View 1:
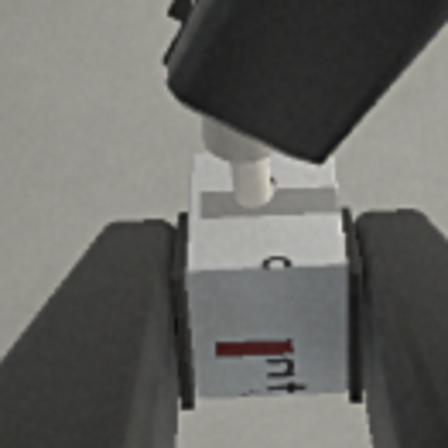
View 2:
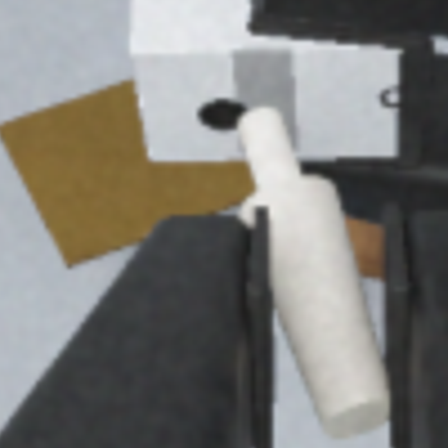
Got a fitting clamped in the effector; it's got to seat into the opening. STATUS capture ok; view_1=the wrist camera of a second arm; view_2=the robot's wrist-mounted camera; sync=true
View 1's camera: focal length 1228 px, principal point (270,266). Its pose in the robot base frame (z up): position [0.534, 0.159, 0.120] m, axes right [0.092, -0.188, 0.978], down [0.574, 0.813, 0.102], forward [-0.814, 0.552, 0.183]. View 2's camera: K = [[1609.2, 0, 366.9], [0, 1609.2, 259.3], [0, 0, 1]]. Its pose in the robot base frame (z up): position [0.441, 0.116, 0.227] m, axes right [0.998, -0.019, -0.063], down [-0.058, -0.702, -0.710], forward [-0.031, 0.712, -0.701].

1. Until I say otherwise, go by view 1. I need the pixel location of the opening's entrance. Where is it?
(253,184)

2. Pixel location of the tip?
(253,194)

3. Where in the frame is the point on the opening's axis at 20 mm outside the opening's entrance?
(245,1)

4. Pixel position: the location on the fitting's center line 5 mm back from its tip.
(248,159)

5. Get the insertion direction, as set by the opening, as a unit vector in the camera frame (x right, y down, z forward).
[0.03, 0.82, 0.58]

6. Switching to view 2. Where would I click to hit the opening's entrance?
(223,115)

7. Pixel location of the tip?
(259,121)

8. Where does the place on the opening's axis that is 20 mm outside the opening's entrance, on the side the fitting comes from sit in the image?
(219,317)

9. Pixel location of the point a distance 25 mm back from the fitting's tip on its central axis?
(344,375)

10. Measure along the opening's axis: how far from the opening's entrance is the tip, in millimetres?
1 mm

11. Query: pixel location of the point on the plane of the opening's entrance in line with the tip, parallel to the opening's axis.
(259,115)

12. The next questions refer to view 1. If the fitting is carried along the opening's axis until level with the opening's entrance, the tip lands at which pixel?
(253,199)

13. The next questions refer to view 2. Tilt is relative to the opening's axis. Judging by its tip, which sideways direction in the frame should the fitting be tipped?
Right

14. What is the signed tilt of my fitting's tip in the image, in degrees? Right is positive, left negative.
-16°

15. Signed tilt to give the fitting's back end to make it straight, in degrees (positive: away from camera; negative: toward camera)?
-2°

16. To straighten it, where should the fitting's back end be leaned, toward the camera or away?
It should be leaned toward the camera.
